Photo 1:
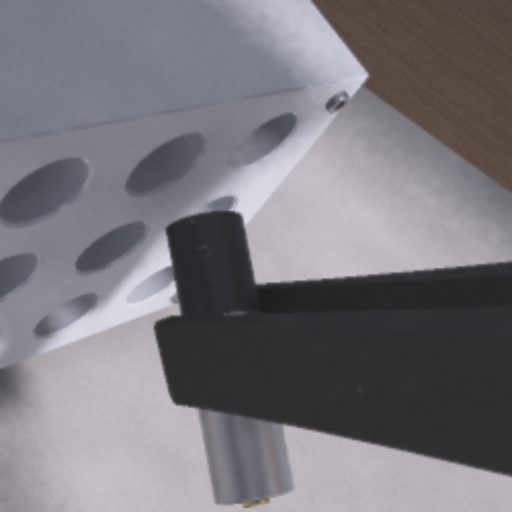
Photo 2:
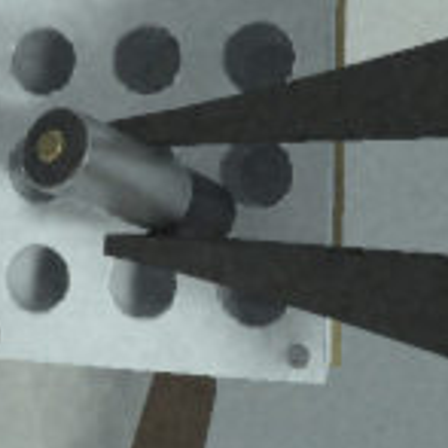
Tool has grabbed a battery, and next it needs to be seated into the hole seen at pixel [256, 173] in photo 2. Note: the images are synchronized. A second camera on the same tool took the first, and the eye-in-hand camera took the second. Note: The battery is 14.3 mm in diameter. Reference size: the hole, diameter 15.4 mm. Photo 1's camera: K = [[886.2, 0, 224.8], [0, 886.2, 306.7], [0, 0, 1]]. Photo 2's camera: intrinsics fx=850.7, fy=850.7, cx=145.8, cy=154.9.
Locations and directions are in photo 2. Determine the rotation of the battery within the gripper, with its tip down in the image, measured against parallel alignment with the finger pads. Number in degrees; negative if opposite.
+13.3
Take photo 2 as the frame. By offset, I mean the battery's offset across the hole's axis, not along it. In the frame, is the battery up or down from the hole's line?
It's down from the line in the frame.
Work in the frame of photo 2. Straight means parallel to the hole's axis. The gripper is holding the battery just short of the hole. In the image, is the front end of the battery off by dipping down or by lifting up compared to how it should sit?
down
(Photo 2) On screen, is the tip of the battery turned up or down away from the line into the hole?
down
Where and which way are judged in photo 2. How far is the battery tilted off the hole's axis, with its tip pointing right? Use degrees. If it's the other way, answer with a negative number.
+19.1
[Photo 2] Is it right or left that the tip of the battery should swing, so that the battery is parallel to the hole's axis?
left
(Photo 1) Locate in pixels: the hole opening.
[167, 165]
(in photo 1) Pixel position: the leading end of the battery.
[203, 221]
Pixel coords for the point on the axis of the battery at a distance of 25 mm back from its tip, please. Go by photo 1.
[228, 356]
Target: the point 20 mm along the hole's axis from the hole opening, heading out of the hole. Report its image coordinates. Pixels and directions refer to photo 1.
[231, 259]
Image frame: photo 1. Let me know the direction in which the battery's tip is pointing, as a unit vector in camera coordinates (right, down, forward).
[-0.18, -0.97, 0.13]
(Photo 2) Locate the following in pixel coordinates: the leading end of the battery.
[206, 215]
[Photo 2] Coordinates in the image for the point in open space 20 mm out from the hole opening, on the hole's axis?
[243, 170]
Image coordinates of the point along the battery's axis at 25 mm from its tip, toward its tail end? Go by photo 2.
[139, 185]
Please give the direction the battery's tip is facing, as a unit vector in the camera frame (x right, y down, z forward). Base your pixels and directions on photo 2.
[0.54, 0.27, 0.79]
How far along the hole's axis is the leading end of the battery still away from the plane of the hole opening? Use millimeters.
7.3 mm
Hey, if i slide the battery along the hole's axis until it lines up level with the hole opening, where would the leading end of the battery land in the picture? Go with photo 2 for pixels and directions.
[212, 214]
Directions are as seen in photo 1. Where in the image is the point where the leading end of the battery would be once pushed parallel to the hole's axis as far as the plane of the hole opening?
[182, 189]
